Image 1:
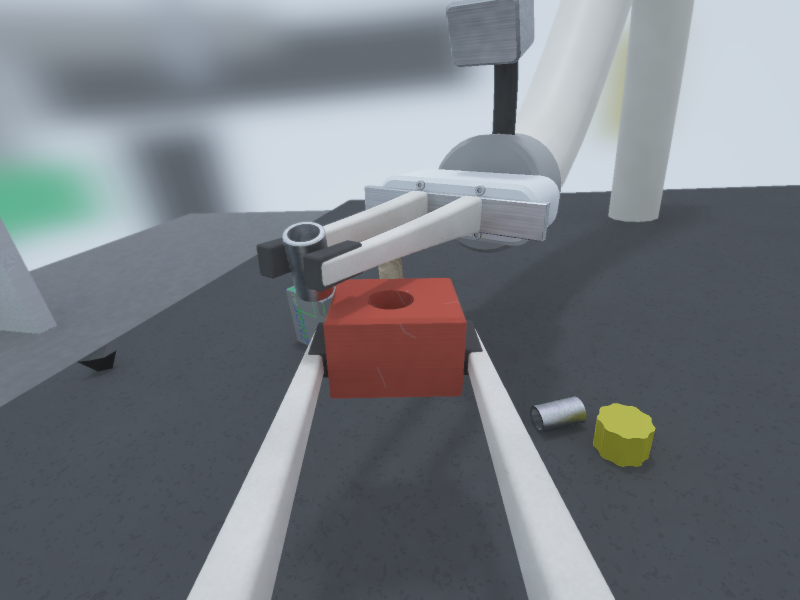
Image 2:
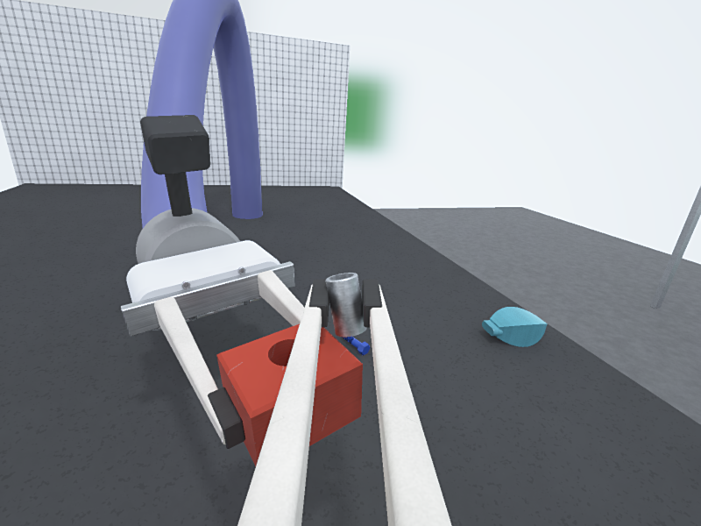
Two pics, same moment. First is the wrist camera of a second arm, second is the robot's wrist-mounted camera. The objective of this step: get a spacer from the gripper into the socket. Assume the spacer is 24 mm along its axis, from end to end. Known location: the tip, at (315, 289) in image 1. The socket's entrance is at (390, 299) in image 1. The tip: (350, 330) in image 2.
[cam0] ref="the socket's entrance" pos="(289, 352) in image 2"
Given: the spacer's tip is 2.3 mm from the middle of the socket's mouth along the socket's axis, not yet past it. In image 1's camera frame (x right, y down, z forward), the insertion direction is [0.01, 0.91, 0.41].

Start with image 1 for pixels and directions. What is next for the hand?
Swing the spacer's back end 3 degrees to the right and 19 degrees away from the viewer, pivoting on its tip. Shift the spacer 26 mm to the right and 8 mm toward the viewer. Then push it straight in.
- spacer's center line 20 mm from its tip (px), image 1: (305, 242)
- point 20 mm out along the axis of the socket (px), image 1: (389, 243)
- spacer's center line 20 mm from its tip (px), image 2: (342, 285)
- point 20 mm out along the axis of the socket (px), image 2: (285, 309)
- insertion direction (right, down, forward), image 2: [-0.01, 0.90, 0.43]
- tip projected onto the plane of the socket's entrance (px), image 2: (350, 334)
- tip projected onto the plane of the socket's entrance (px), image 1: (315, 295)
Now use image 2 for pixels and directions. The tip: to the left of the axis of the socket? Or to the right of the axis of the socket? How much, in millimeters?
right, 26 mm
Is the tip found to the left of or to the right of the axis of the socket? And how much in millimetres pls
right, 26 mm
